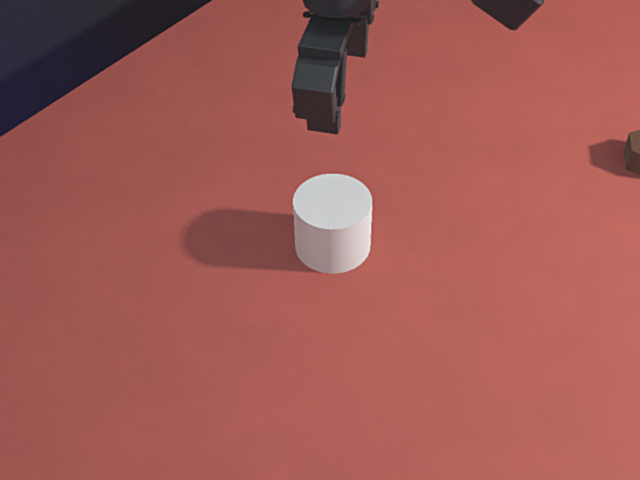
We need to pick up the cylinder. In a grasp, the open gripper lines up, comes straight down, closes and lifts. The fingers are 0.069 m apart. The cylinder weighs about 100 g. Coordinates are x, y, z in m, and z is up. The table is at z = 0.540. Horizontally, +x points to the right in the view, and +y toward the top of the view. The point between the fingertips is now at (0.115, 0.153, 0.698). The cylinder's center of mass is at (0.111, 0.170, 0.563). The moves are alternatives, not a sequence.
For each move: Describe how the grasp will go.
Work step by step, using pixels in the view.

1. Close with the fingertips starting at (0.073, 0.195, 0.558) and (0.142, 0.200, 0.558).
Open fingertips: (282, 204) and (373, 198)
Their height above the table: 0.018 m
Way in: clear.
The fingers overlap it by 0.029 m from their tips.
They meet a corner or a slope.
That's too steep for friction to hold.
Answer: It slips out as the fingers close.

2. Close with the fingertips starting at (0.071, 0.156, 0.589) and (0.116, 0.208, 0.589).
Open fingertips: (275, 211) and (339, 161)
Their height above the table: 0.049 m
Way in: clear.
Between the pads: nothing. They close 0.002 m short of it.
Answer: The fingers miss it, and close on air.

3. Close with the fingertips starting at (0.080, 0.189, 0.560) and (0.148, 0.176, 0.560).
Open fingertips: (291, 208) and (382, 220)
Their height above the table: 0.020 m
Way in: clear.
The fingers overlap it by 0.027 m from their tips.
Width at the pads: 0.055 m
Once gripped, the pads press on it about 10° from head-on.
Weight: about 100 g
Center of mass: (332, 223), 0.014 m horizontally from the middle of where it's gripped
The pads can hold that.
Answer: It's held firmly, and lifts cleanly.

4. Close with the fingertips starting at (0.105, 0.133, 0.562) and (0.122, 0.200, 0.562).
Open fingertips: (325, 261) and (346, 195)
Their height above the table: 0.022 m
Way in: clear.
The fingers overlap it by 0.025 m from their tips.
Width at the pads: 0.055 m
Once gripped, the pads press on it head-on.
Weight: about 100 g
Center of mass: (332, 223), 0.003 m horizontally from the middle of where it's gripped
The pads can hold that.
Answer: It's held firmly, and lifts cleanly.

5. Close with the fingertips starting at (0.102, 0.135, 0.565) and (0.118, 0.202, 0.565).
Open fingertips: (320, 256) and (341, 190)
Their height above the table: 0.025 m
Way in: clear.
The fingers overlap it by 0.022 m from their tips.
Width at the pads: 0.055 m
Once gripped, the pads press on it head-on.
Weight: about 100 g
Center of mass: (332, 223), 0.001 m horizontally from the middle of where it's gripped
The pads can hold that.
Answer: It's held firmly, and lifts cleanly.

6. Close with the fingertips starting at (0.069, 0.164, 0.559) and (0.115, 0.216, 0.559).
Open fingertips: (275, 233) and (336, 184)
Their height above the table: 0.019 m
Way in: clear.
The fingers overlap it by 0.028 m from their tips.
They meet a corner or a slope.
That's too steep for friction to hold.
Answer: It slips out as the fingers close.

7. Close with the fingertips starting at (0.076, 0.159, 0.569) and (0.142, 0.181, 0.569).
Open fingertips: (284, 229) and (374, 207)
Their height above the table: 0.029 m
Way in: clear.
The fingers overlap it by 0.018 m from their tips.
Width at the pads: 0.055 m
Once gripped, the pads press on it head-on.
Weight: about 100 g
Center of mass: (332, 223), 0.001 m horizontally from the middle of where it's gripped
The pads can hold that.
Answer: It's held firmly, and lifts cleanly.

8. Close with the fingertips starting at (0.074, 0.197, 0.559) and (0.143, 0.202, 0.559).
Open fingertips: (284, 201) and (374, 195)
Their height above the table: 0.019 m
Way in: clear.
The fingers overlap it by 0.028 m from their tips.
They meet a corner or a slope.
That's too steep for friction to hold.
Answer: It slips out as the fingers close.
